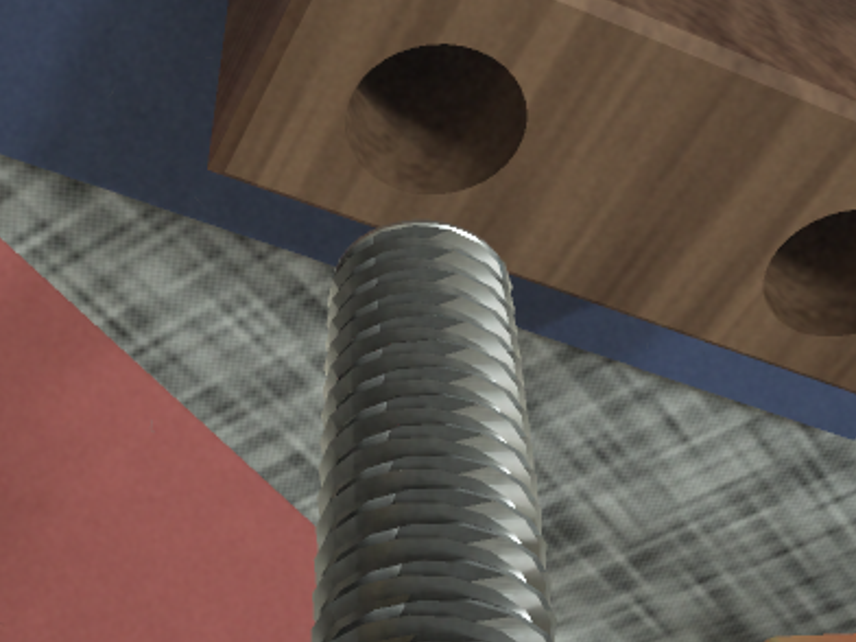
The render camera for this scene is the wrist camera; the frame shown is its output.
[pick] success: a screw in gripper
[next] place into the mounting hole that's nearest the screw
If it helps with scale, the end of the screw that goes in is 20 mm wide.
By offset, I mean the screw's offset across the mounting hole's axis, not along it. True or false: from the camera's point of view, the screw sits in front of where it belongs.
False
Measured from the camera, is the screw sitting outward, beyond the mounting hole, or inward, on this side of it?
Outward
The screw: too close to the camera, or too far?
Too far
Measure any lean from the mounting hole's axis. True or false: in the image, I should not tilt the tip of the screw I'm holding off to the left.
False
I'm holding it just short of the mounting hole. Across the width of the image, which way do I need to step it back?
To the right.
